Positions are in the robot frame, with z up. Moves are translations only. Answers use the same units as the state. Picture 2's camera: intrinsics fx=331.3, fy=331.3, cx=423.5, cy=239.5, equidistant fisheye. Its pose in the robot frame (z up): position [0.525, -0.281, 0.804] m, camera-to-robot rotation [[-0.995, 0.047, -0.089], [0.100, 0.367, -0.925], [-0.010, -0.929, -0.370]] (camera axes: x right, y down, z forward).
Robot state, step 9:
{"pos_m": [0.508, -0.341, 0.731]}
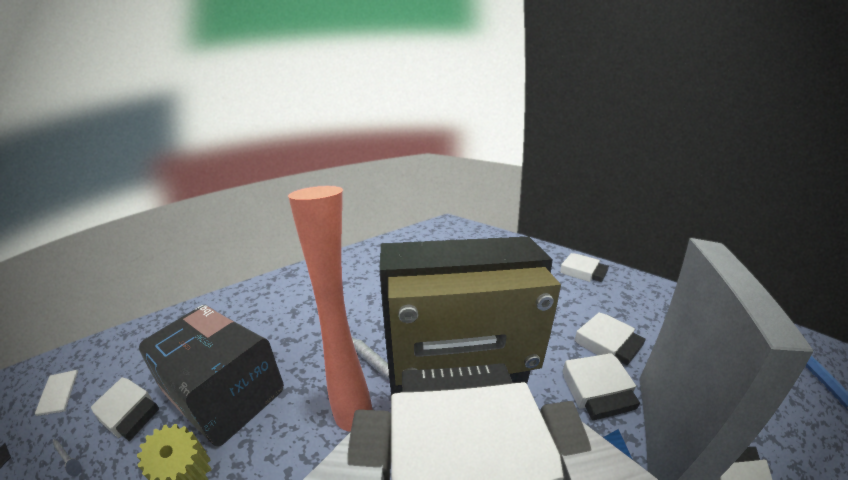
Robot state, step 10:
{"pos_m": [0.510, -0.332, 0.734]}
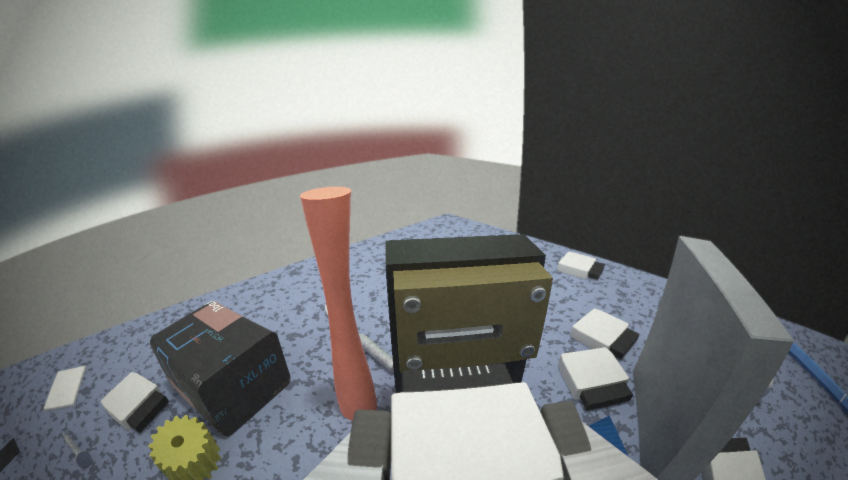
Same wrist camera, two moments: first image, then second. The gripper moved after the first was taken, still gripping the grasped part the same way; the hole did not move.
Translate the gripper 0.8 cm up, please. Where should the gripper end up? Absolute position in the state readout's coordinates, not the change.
[0.510, -0.332, 0.742]
